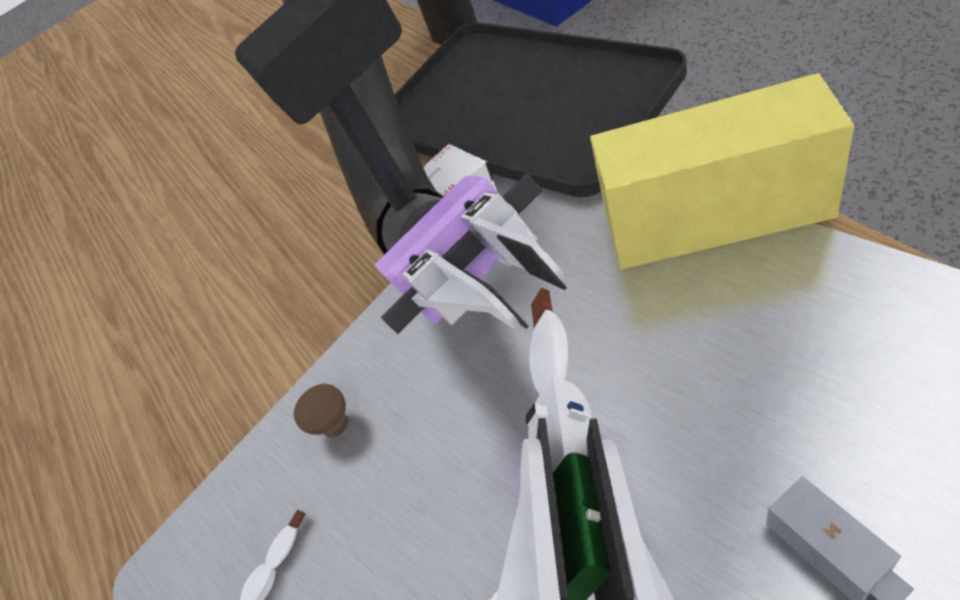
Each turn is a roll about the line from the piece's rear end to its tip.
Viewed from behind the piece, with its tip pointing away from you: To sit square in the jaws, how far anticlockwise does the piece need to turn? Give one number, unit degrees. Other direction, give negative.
+23
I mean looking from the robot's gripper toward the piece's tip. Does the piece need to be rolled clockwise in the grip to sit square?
no
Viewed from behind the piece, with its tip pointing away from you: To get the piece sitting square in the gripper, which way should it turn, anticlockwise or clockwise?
anticlockwise
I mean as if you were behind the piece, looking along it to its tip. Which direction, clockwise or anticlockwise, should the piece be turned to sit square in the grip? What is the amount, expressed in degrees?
23° anticlockwise
